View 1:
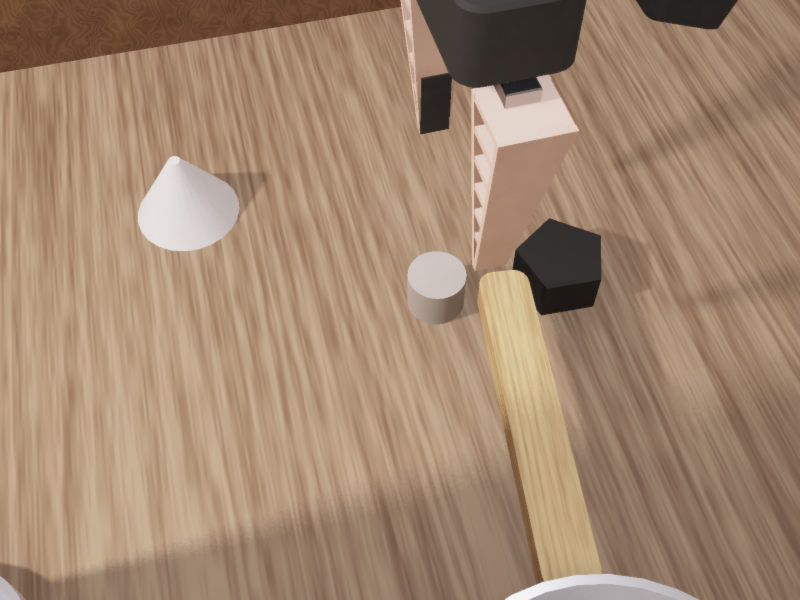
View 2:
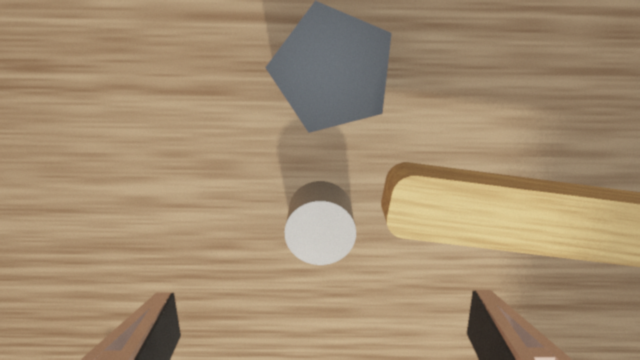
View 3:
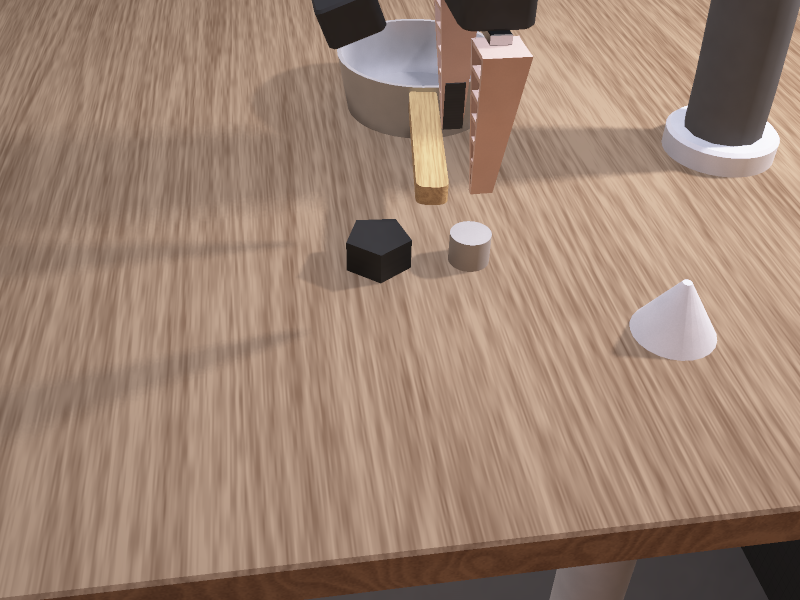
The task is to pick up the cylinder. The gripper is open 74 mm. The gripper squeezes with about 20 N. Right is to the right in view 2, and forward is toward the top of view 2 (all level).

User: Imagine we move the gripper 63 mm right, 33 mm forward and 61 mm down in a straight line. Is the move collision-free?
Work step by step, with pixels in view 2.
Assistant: Path of the gripper's tip: (323, 313) to (494, 130)
Height above the table: 80 mm to 19 mm
After 52 mm, a finger hits the pan at (553, 193).
Answer: No
